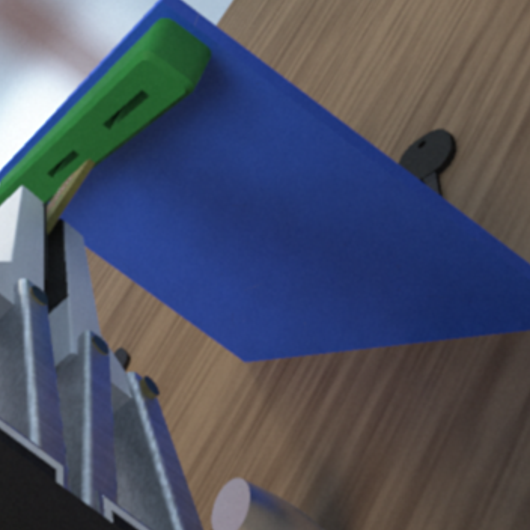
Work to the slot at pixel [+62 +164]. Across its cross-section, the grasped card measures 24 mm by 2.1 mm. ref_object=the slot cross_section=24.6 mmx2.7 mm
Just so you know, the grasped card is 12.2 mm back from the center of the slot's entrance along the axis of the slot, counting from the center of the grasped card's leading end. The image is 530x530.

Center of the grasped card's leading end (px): (78, 173)
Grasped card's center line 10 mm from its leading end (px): (60, 199)
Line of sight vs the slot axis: 62.1°
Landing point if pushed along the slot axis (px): (96, 142)
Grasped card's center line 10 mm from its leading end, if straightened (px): (62, 199)

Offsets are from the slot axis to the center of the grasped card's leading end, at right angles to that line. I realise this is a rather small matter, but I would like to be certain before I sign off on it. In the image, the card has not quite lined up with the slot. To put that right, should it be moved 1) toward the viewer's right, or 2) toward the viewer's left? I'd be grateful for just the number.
2

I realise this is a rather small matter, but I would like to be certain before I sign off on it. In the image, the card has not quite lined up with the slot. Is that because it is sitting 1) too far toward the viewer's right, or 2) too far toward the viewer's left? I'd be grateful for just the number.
1

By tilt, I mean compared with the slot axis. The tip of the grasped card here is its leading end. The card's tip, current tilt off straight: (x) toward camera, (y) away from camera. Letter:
x

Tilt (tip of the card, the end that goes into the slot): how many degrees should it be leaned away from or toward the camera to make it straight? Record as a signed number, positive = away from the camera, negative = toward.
2.9°

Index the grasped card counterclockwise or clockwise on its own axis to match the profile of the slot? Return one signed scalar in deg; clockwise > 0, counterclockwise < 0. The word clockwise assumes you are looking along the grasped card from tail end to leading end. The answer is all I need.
+3.1

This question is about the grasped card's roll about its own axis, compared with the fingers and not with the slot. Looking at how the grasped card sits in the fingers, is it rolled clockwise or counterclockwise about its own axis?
Counterclockwise

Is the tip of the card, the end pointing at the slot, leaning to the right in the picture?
Yes

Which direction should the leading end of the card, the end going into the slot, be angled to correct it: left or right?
left

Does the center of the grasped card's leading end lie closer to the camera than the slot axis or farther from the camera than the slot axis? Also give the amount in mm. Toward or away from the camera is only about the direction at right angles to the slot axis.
23.8 mm closer

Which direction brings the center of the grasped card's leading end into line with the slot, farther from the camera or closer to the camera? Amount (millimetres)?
23.8 mm farther
